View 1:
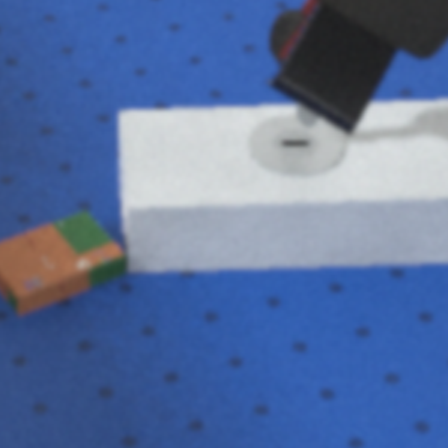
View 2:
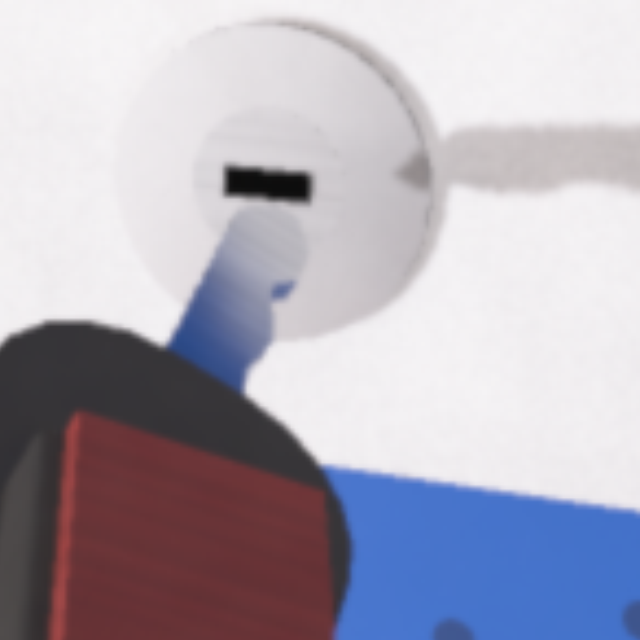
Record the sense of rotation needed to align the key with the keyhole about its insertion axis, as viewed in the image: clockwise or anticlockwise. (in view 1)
anticlockwise
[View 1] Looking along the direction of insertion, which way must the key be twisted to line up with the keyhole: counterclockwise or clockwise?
counterclockwise
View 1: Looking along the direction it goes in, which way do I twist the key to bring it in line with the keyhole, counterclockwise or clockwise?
Twist it 30° counterclockwise.
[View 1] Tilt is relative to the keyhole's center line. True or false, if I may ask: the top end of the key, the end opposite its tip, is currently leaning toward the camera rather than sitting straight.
True
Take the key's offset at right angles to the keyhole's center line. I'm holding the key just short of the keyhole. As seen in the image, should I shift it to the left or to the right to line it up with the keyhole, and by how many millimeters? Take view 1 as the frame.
To the left, 3 mm
